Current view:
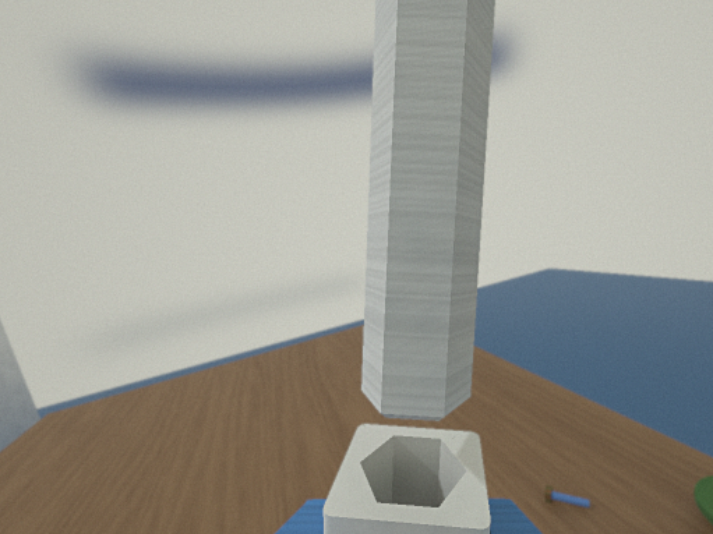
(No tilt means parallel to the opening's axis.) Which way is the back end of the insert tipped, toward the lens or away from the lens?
Away from the lens

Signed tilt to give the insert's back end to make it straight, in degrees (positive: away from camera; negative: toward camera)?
-7°
